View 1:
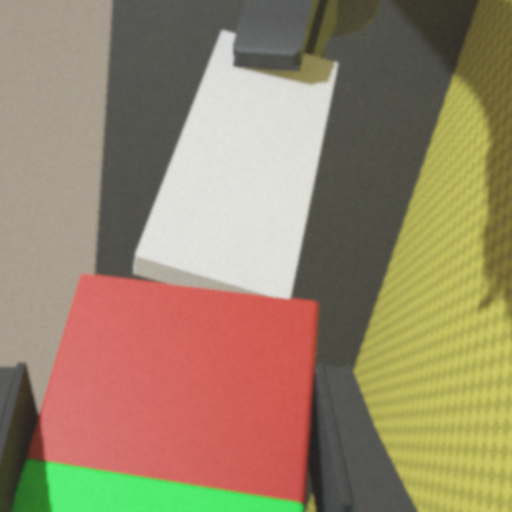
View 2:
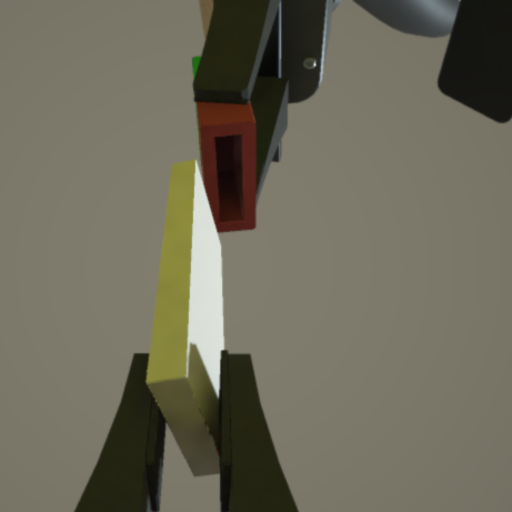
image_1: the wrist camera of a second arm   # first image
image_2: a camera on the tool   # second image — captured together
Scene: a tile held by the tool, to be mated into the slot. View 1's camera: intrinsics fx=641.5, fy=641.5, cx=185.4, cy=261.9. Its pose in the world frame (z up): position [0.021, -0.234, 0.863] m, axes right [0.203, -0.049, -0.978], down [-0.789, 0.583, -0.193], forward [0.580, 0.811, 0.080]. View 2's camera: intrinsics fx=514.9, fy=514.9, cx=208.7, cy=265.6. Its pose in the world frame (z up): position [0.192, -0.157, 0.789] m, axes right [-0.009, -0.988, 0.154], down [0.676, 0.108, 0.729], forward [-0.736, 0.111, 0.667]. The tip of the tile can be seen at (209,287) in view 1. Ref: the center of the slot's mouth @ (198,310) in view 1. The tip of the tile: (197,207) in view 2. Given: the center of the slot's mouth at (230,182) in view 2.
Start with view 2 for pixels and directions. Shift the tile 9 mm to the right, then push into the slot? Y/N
No. Swing the tile's rear end 4° to the right and 5° away from the viewer, pivoting on its tip. Twist it 10° clockwise, as seen from its rear end. Then make that move, and guide it straight in.
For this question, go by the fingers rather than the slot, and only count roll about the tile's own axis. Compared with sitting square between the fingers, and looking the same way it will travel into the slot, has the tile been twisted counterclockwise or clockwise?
counterclockwise
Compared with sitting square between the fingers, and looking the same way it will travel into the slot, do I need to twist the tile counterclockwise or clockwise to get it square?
clockwise
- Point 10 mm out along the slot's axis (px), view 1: (208,256)
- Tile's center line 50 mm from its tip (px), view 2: (193,355)
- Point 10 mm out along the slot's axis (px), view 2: (234,204)
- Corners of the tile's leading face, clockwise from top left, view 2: (171,163), (195,158), (220,246), (199,250)
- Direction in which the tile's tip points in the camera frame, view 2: [0.00, -0.63, 0.77]
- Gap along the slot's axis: 10 mm
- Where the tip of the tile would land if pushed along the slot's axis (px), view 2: (195,185)
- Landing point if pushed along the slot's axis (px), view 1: (200,336)
